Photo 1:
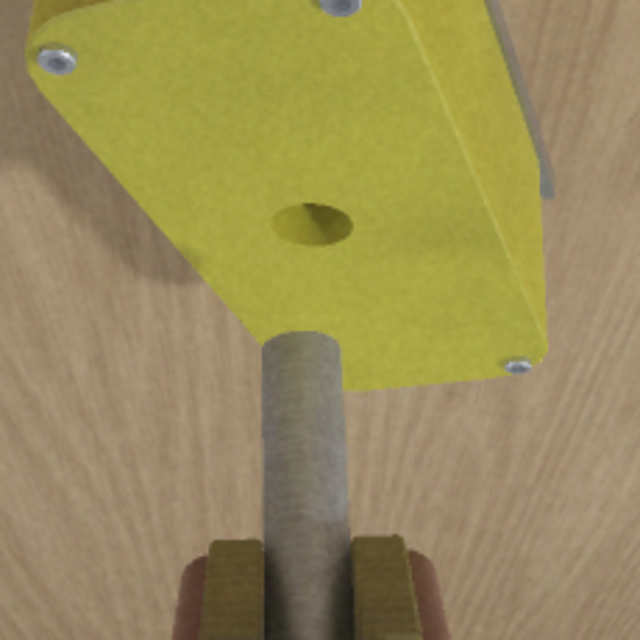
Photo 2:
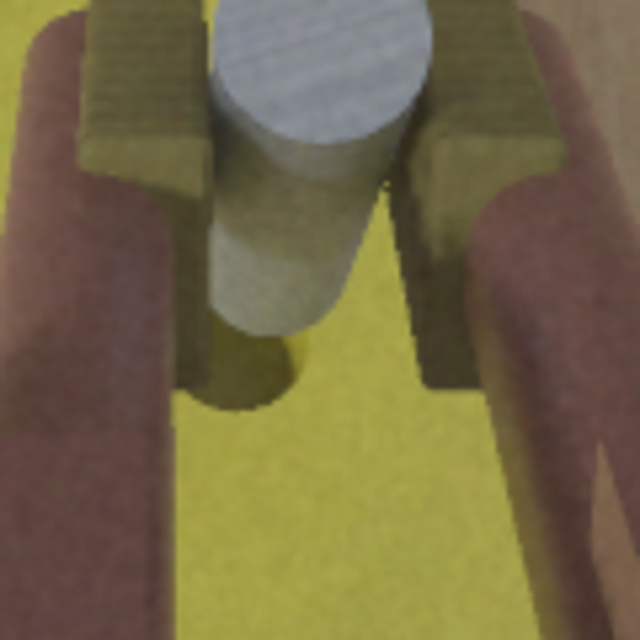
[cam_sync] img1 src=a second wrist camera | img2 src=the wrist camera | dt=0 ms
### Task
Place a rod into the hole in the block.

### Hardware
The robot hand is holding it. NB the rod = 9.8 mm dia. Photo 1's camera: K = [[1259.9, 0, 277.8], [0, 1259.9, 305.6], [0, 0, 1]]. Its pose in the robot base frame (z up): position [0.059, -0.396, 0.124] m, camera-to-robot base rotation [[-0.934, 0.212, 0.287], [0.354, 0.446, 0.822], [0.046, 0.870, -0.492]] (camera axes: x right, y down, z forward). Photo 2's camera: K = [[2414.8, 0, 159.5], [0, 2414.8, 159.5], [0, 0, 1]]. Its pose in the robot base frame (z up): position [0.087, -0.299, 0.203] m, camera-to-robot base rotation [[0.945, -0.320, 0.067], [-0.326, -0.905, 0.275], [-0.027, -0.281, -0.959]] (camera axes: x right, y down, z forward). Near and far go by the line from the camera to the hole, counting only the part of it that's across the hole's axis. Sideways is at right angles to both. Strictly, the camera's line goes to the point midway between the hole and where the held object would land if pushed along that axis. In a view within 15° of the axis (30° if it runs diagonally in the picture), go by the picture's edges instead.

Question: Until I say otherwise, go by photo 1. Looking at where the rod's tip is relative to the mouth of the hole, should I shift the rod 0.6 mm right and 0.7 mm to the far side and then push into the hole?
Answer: No. That move goes the wrong way. Tilt the rod's back end 4 degrees left and 4 degrees to the far side, pivoting on its tip. Move the rod 0.6 mm right and 0.7 mm to the near side. Then slide it straight in.
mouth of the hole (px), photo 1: [311, 225]
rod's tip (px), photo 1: [301, 350]
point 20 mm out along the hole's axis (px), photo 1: [305, 366]
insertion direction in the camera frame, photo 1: [0.05, -0.89, 0.46]
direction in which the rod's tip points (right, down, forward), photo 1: [-0.02, -0.85, 0.52]
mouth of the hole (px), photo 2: [234, 338]
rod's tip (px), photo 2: [272, 261]
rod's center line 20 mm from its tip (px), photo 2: [288, 188]
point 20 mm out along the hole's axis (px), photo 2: [267, 261]
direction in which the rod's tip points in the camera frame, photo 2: [0.00, 0.25, 0.97]
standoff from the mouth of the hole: 17.6 mm
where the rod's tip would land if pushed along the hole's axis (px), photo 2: [243, 329]
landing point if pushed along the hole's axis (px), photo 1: [307, 228]
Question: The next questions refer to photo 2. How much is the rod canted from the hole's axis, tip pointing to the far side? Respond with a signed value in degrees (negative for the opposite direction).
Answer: 5
